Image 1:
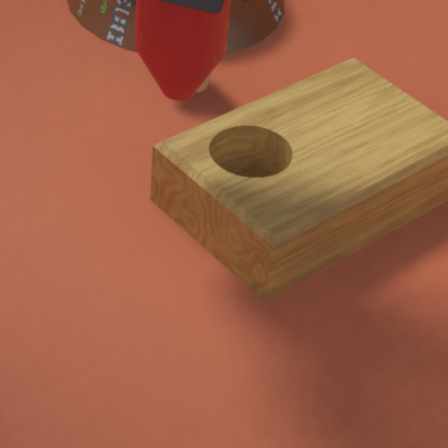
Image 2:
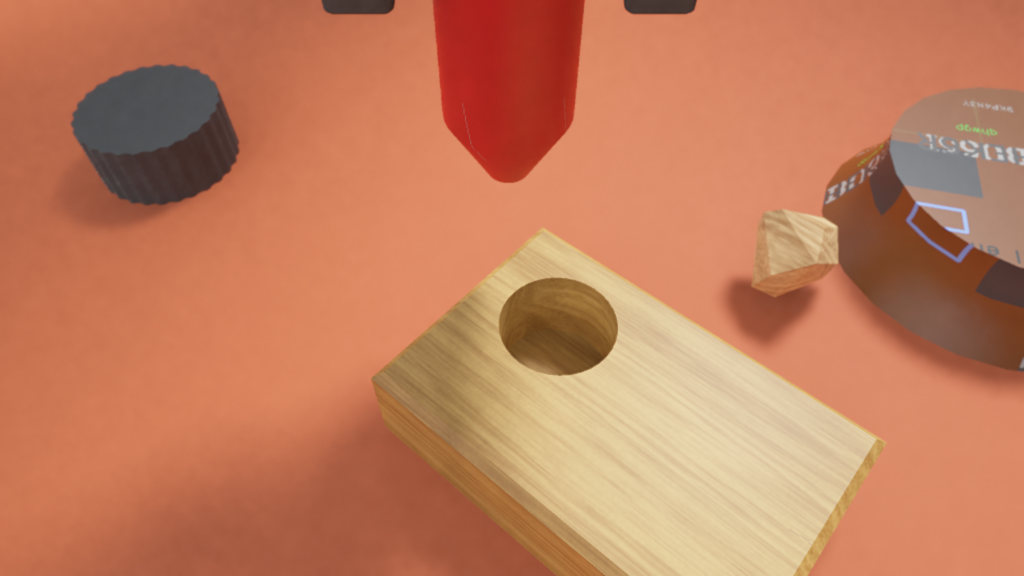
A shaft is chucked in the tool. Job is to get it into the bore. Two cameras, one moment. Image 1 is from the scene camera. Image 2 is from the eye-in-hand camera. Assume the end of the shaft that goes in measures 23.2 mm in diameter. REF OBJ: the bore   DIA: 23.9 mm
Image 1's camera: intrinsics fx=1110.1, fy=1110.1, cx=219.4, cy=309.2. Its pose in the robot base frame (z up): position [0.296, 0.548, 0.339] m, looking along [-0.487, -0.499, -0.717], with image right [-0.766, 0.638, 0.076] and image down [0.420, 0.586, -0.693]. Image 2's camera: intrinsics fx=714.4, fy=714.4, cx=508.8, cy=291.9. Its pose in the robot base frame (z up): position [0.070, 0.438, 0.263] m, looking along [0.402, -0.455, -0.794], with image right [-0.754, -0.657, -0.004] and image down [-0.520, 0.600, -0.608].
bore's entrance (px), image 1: (251, 150)
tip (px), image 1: (178, 91)
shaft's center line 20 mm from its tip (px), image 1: (182, 24)
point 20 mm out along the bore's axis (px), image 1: (258, 92)
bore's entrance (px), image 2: (558, 324)
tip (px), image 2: (508, 168)
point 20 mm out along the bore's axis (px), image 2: (563, 259)
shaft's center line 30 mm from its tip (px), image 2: (508, 26)
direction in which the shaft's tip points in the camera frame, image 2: [0.00, 0.61, 0.79]
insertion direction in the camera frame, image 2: [0.00, 0.61, 0.79]
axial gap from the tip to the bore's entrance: 23.0 mm
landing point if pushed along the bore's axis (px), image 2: (508, 247)
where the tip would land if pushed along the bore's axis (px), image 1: (174, 160)
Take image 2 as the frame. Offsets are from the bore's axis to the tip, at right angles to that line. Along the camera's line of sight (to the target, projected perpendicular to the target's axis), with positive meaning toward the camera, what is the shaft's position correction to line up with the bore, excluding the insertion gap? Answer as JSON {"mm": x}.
{"mm": 19.8}
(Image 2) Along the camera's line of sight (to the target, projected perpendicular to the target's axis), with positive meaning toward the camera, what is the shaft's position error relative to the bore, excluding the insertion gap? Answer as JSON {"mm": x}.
{"mm": -19.8}
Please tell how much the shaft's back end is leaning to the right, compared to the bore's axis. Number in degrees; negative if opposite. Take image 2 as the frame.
0
